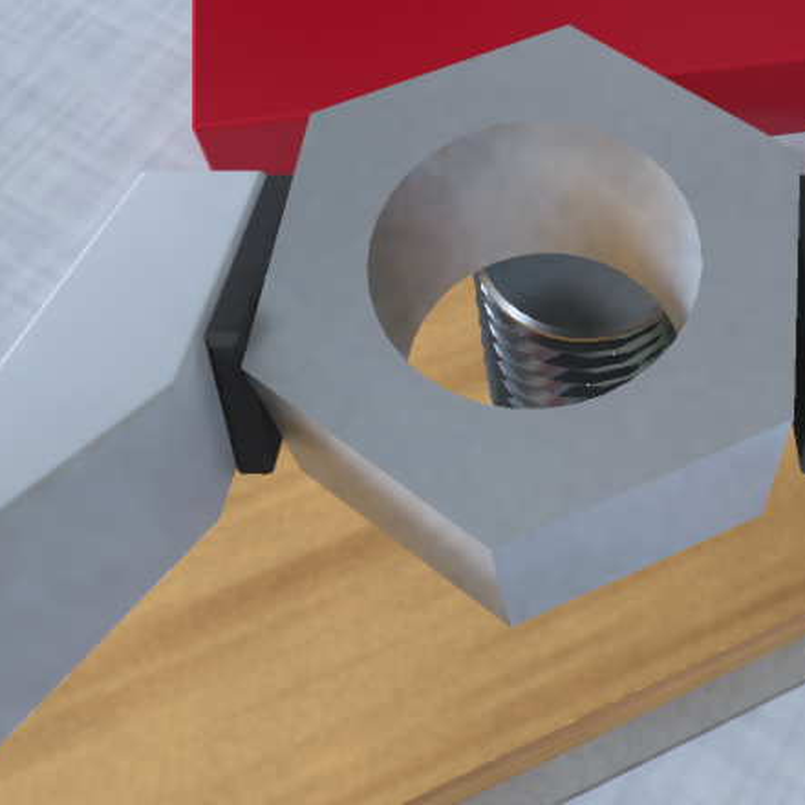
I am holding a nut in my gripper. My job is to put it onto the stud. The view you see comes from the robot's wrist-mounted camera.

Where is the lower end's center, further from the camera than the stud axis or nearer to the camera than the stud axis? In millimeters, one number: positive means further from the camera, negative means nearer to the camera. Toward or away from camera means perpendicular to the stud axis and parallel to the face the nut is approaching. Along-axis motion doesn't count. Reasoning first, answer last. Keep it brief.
Lower end at (545, 373), stud at (583, 237)
Gap along the axis ≈ 7.9 mm
Pushed straight on, it lands at (547, 425)
Its miss has a component of 187.4 px nearer to the camera
Scale that way ≈ 13.35 px/mm
Offset = 187.4 / 13.35 = 14.0 mm
=> -14.0
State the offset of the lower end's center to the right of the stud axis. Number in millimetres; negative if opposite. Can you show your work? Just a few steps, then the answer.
Lower end at (545, 373), stud at (583, 237)
Gap along the axis ≈ 7.9 mm
Pushed straight on, it lands at (547, 425)
Its miss has a component of 35.8 px to the left
Scale that way ≈ 14.97 px/mm
Offset = 35.8 / 14.97 = 2.4 mm
=> -2.4
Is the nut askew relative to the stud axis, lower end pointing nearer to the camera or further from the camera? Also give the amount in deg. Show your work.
Lower end at (545, 373)
10 mm back along its center line: (537, 290)
If it were straight, that would be at (542, 291)
The difference has a component of 0.6 px further from the camera
At about 17.04 px/mm, that's 0.6 / 17.04 = 0.0 mm
Its upper end leans asin(0.0 / 10) = 0° that way
=> 0°
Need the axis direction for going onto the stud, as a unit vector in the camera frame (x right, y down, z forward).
[-0.02, 0.51, 0.86]
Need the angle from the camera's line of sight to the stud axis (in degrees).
31
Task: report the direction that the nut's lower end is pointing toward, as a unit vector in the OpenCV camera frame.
[0.00, 0.51, 0.86]
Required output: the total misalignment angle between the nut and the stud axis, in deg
1
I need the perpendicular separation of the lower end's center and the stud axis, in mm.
14.2
